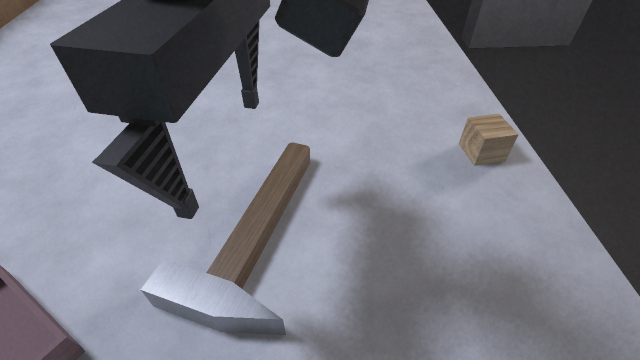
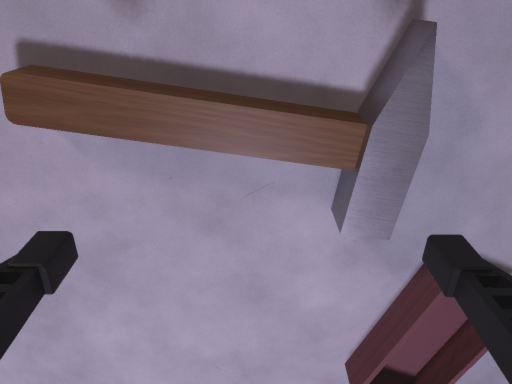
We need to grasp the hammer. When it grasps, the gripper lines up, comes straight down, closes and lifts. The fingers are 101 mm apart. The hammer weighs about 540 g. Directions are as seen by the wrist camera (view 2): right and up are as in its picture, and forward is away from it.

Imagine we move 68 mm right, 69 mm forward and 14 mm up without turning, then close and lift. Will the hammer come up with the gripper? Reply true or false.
false

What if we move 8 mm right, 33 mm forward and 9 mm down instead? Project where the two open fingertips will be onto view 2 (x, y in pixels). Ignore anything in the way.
(139, 255) and (406, 257)
